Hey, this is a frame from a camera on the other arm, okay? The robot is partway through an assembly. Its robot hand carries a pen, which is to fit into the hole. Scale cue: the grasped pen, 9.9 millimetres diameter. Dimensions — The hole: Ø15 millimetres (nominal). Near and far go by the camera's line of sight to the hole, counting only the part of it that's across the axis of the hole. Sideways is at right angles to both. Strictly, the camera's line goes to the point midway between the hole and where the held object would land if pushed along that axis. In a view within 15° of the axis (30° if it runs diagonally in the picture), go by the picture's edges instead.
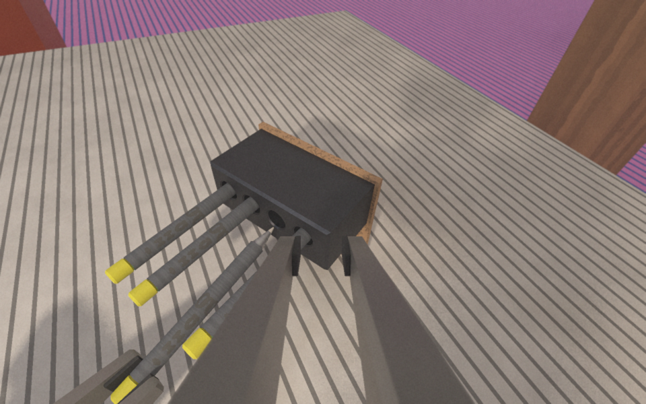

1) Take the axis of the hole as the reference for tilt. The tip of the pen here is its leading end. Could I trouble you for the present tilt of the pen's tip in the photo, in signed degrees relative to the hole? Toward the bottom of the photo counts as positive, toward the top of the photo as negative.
-5.5°
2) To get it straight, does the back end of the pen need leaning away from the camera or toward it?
Toward the camera
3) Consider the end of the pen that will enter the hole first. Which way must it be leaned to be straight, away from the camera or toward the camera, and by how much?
Away from the camera, 5.8°
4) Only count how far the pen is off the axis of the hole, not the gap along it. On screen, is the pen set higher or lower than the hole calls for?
lower
